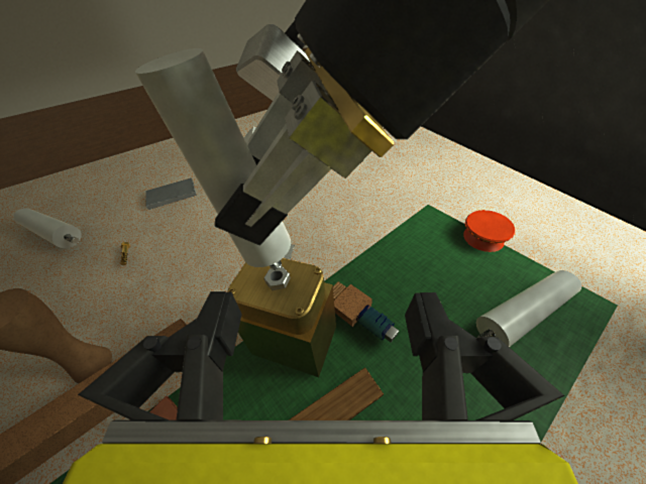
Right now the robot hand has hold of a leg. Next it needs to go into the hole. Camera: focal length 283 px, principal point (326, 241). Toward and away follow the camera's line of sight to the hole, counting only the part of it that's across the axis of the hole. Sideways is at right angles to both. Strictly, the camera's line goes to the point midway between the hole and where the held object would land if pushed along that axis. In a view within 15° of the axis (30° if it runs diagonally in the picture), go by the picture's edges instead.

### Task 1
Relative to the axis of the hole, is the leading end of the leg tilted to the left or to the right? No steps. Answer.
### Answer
Right

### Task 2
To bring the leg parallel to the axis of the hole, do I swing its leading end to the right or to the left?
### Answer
Left

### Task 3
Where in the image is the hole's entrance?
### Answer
(276, 275)

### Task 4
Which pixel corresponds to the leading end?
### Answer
(276, 265)

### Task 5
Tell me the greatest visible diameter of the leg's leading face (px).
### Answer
12

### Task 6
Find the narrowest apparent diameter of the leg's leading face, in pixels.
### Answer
9

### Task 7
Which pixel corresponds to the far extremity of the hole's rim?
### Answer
(274, 270)

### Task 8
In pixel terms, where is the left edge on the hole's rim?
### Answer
(270, 277)

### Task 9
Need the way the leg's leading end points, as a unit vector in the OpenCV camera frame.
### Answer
[0.19, 0.67, 0.72]

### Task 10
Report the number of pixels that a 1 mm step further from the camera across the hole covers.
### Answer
1.2

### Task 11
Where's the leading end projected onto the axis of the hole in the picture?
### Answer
(273, 266)
